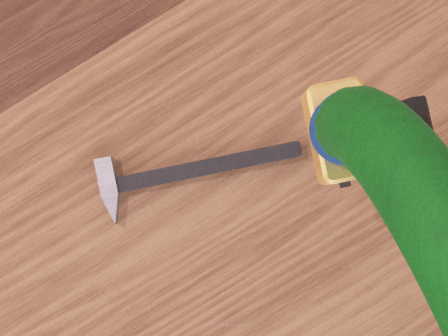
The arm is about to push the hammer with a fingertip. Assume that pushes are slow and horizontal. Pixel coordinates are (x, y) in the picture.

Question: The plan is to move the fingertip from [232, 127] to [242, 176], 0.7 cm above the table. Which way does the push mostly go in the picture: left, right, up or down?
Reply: down

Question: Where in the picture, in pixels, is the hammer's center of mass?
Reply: [124, 181]

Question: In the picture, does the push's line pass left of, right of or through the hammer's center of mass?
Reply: Right of it

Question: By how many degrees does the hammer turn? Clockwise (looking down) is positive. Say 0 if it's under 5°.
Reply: 15
